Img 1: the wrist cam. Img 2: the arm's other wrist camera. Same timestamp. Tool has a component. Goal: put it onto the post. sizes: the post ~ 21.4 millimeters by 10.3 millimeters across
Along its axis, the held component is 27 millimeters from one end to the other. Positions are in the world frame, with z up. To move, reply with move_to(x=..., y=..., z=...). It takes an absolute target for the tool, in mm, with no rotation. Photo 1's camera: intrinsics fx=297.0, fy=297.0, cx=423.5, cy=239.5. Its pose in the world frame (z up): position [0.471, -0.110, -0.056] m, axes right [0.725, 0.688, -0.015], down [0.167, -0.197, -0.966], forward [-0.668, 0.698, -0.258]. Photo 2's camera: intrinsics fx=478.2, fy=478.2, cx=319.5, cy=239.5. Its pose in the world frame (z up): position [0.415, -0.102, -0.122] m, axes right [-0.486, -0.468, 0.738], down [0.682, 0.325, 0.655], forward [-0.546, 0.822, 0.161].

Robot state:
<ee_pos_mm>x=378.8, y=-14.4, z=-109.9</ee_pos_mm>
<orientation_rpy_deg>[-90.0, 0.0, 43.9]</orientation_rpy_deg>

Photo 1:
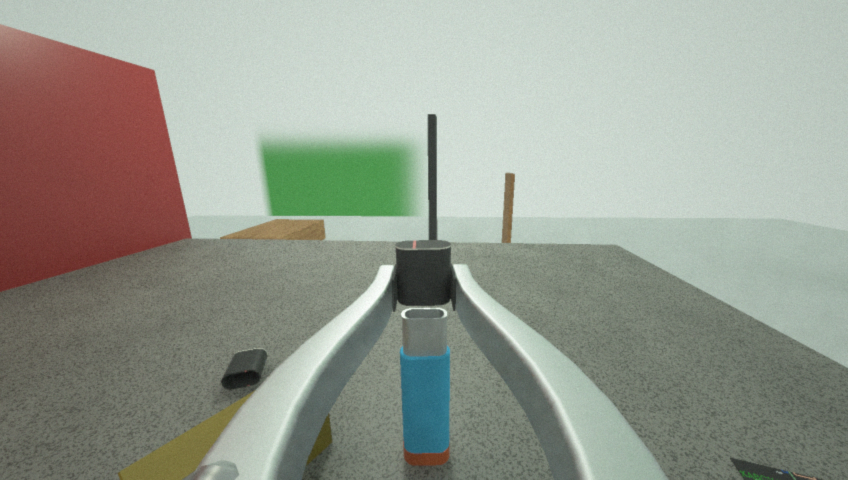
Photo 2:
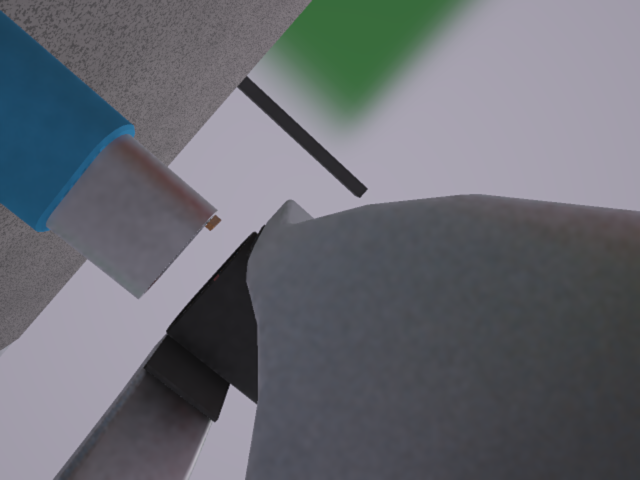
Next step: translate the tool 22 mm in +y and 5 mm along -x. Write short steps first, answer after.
Now at x=378.8, y=-14.4, z=-109.9
Move by x=-5.0, y=22.0, z=0.0
x: 378.8 - 5.0 = 373.8
y: -14.4 + 22.0 = 7.6
z: -109.9 + 0.0 = -109.9
=> move_to(x=373.8, y=7.6, z=-109.9)
